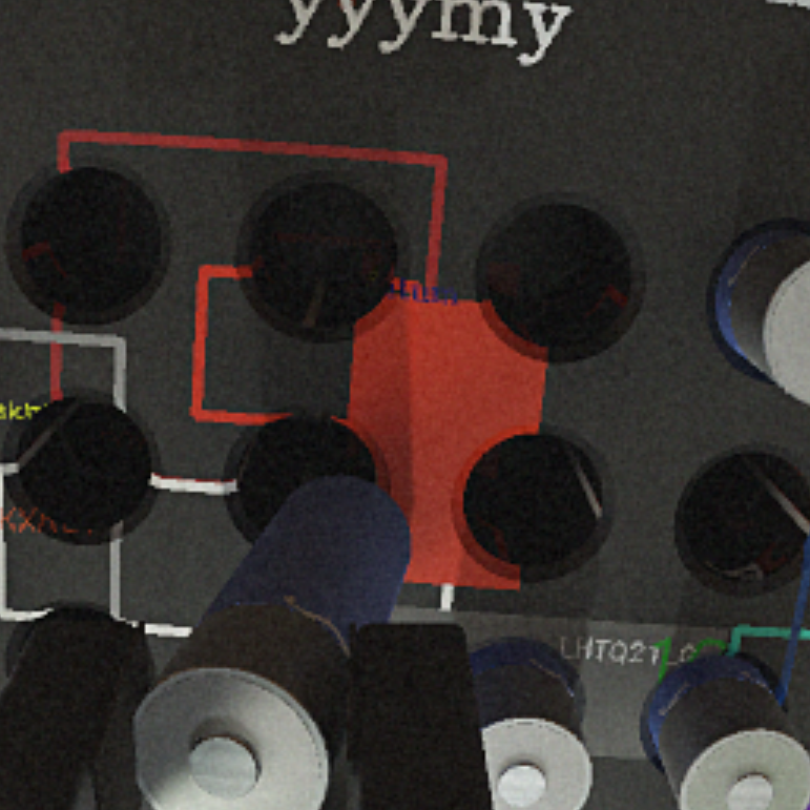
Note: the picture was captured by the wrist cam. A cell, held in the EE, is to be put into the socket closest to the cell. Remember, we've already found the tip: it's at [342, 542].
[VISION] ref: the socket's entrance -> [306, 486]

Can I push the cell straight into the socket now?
No. Swing the cell's rear end 7.8° right, pivoting on its tip. Move the cell 6.5 mm left and 6.9 mm to the near side. Then push it straight in.

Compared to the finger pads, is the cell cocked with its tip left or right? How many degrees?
8.7° right

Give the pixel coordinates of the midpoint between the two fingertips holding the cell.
[249, 690]

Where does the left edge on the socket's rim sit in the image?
[235, 476]

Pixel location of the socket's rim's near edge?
[315, 417]

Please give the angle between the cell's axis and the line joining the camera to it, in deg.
20.8

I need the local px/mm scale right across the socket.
6.7

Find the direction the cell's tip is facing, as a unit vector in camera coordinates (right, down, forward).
[0.15, -0.26, 0.95]

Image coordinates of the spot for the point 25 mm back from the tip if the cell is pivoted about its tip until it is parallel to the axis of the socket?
[336, 607]

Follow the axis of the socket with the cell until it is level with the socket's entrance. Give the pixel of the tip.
[342, 535]
